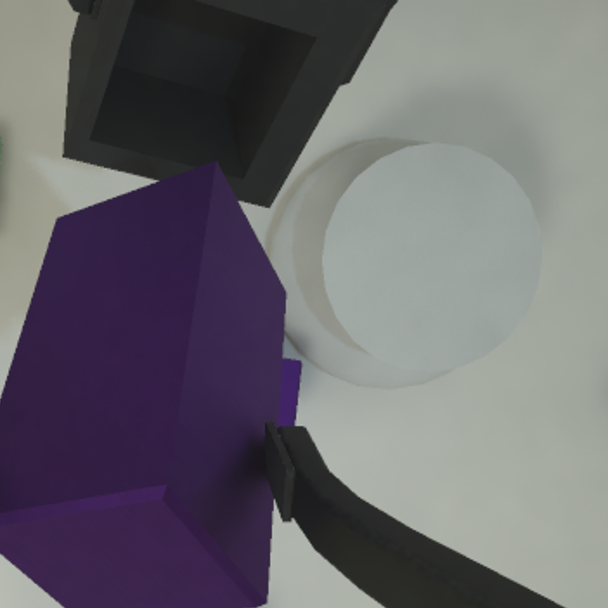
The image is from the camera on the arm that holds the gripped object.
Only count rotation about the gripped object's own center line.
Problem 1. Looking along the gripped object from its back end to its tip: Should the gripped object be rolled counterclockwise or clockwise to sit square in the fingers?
Clockwise
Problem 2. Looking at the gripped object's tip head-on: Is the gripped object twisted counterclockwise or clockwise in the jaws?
Clockwise
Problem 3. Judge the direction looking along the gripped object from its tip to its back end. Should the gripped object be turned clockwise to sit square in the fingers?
No
